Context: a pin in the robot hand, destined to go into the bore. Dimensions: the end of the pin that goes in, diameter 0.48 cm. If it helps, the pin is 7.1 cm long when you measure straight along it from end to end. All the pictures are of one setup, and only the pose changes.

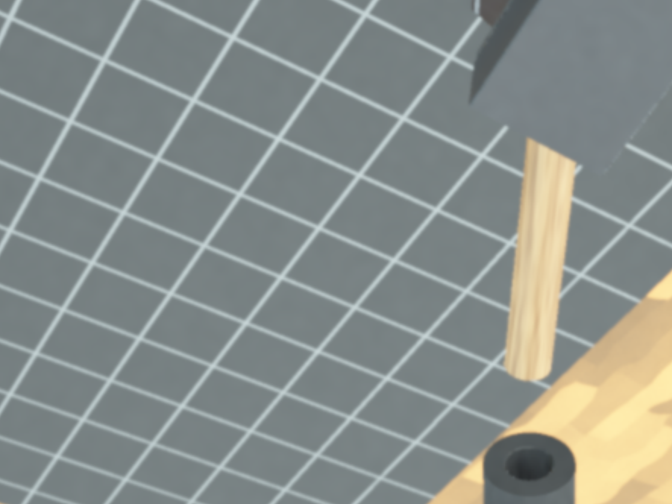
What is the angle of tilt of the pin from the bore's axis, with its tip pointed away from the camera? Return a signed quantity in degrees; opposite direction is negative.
0
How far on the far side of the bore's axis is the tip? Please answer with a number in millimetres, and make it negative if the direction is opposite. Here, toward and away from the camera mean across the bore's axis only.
0
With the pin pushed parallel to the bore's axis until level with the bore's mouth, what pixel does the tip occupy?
(527, 463)
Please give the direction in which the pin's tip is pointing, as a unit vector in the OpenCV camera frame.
[-0.09, 0.88, 0.47]

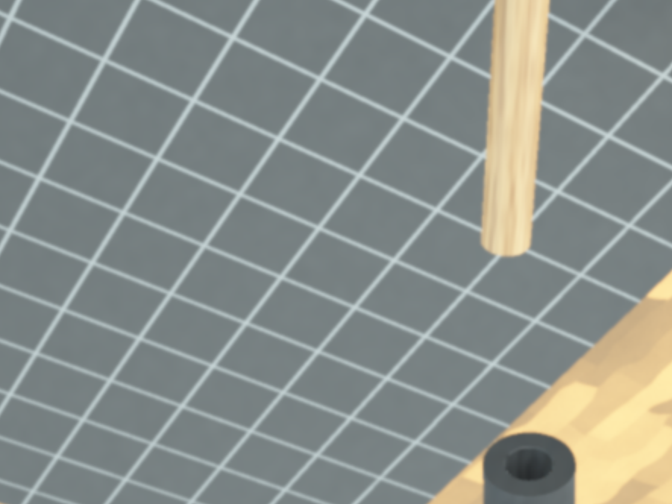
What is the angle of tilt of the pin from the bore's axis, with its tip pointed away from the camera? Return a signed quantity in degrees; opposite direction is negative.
1
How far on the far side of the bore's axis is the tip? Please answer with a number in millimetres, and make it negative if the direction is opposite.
0
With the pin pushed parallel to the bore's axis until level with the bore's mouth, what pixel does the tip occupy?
(508, 464)
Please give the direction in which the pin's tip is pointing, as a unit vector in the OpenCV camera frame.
[-0.06, 0.87, 0.49]

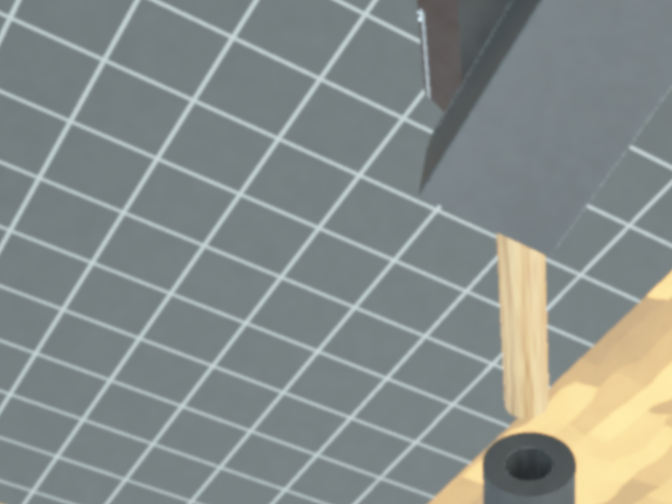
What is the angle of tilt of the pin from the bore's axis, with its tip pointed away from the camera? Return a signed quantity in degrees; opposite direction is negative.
3
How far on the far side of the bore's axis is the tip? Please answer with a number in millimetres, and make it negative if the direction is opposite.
4
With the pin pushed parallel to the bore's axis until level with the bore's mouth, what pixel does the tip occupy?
(526, 438)
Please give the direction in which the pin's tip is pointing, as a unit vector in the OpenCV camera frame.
[0.03, 0.85, 0.53]

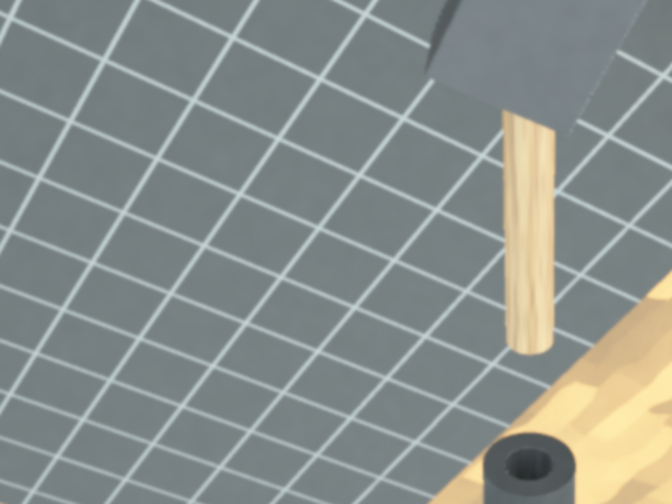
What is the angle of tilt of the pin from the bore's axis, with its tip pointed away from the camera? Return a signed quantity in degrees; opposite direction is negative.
0
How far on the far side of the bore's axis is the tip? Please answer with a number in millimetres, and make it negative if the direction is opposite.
0
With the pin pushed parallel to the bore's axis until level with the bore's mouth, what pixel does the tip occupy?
(529, 463)
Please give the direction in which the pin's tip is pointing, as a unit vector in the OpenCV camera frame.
[0.00, 0.88, 0.48]
